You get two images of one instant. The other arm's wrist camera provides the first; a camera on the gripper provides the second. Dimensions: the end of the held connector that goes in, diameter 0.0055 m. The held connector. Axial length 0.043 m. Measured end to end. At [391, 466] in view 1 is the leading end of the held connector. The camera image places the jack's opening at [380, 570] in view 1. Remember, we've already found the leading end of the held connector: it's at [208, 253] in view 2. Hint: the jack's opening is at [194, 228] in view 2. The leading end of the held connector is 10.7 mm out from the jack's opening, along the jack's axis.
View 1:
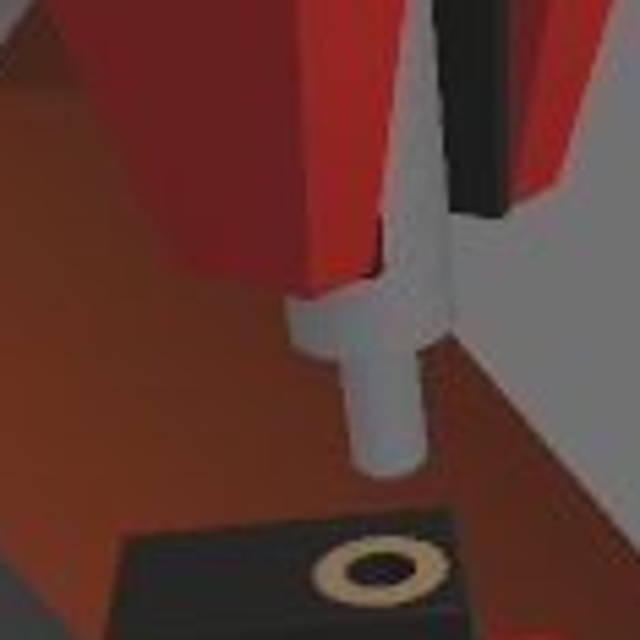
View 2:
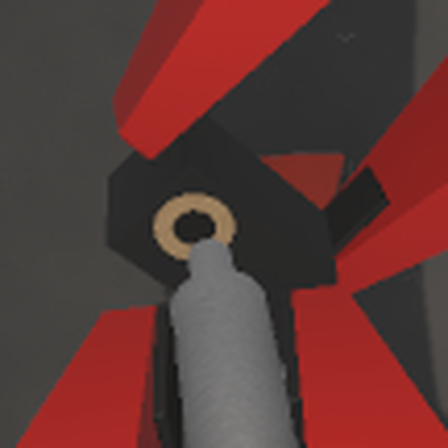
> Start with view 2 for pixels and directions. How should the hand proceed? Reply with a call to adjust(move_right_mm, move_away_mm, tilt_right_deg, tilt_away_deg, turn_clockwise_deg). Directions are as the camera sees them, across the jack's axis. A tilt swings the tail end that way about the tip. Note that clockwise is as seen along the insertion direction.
adjust(-1.7, 3.8, -3, 0, 0)
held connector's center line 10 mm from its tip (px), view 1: [375, 337]
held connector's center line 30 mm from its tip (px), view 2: [238, 419]
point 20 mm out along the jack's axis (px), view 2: [200, 324]
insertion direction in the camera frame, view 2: [-0.11, -0.72, 0.68]
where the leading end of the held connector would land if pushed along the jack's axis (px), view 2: [204, 203]
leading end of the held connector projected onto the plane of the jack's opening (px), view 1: [402, 592]
